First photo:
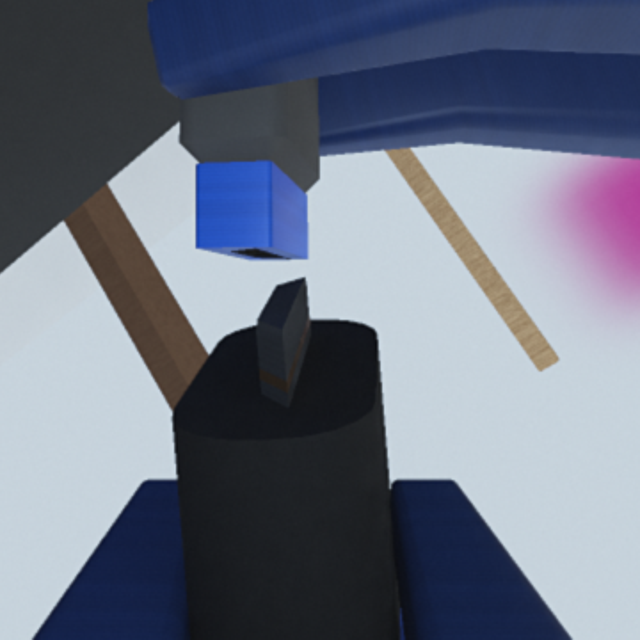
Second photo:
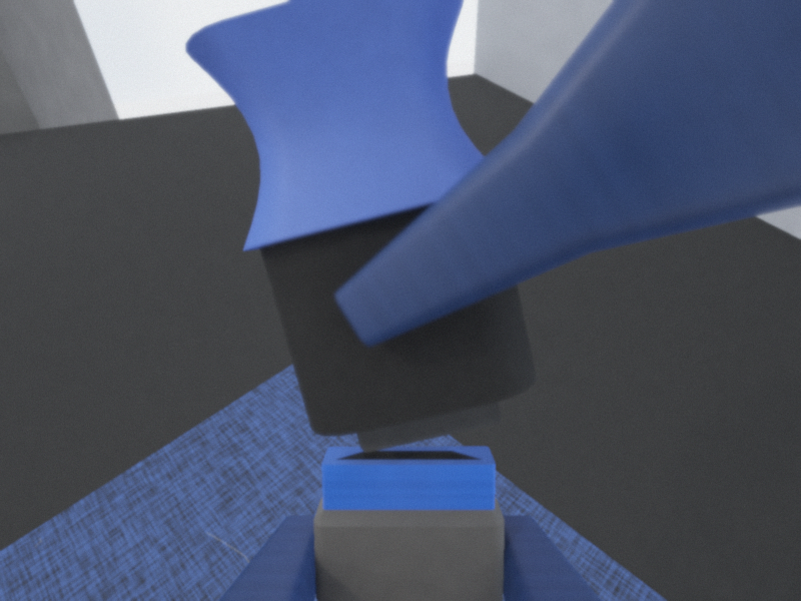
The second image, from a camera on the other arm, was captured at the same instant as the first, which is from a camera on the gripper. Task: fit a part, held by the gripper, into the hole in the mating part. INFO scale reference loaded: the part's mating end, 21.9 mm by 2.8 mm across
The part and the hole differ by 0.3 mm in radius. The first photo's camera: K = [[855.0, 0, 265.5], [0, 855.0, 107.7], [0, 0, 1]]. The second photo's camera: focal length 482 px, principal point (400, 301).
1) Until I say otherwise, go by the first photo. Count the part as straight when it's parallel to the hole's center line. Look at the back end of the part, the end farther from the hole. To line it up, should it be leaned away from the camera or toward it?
Toward it

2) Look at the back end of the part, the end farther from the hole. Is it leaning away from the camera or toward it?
Away

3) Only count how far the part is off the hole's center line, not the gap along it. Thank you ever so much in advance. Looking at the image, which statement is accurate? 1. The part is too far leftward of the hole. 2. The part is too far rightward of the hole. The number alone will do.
2

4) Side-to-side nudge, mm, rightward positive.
-2.0 mm

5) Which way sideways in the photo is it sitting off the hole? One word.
right

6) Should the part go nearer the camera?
No

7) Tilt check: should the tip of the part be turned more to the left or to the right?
right

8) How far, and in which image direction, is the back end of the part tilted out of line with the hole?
4.2° to the right
